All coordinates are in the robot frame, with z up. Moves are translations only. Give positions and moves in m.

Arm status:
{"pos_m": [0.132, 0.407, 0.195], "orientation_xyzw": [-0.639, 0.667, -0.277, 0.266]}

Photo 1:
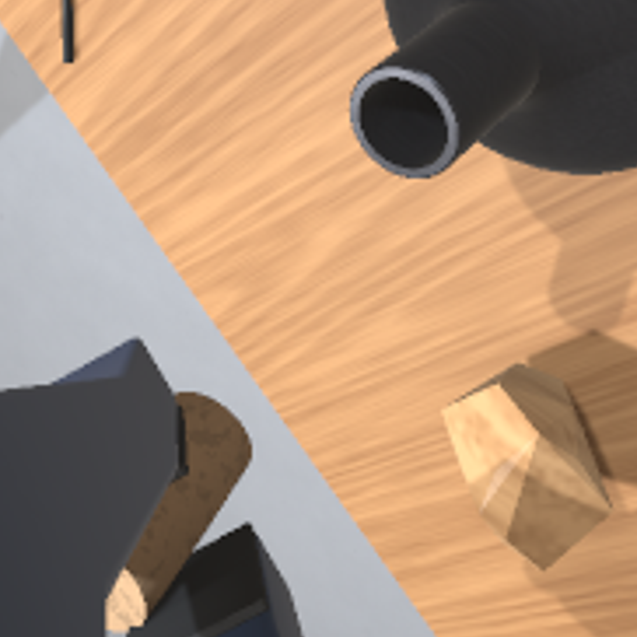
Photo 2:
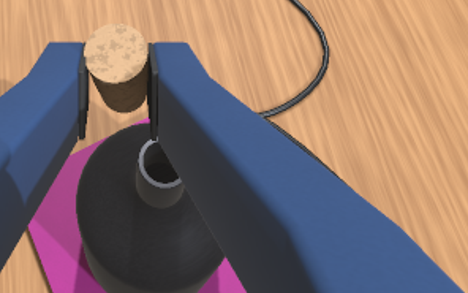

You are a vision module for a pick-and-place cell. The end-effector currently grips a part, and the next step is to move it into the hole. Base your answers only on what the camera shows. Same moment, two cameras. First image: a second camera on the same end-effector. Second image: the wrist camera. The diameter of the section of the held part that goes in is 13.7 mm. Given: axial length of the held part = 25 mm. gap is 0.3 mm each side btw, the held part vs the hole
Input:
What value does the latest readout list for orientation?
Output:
[-0.639, 0.667, -0.277, 0.266]

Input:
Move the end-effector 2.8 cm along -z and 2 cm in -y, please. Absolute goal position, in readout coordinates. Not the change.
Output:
[0.132, 0.387, 0.167]
